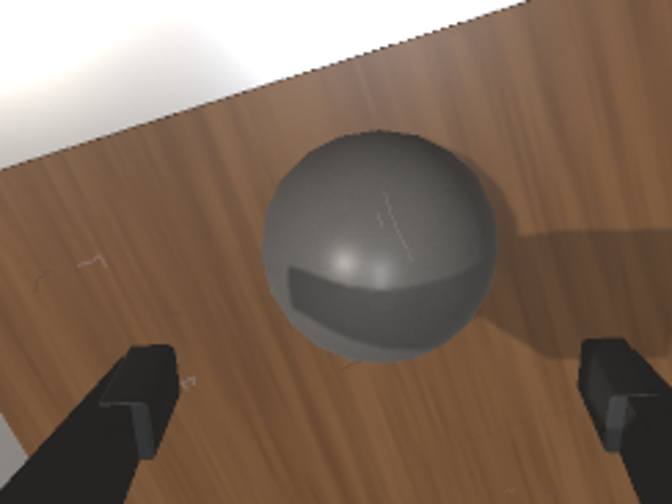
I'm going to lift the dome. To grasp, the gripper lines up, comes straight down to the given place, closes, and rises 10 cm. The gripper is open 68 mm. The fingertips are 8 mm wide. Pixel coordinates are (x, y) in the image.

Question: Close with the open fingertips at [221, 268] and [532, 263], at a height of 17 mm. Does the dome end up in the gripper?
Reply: No.
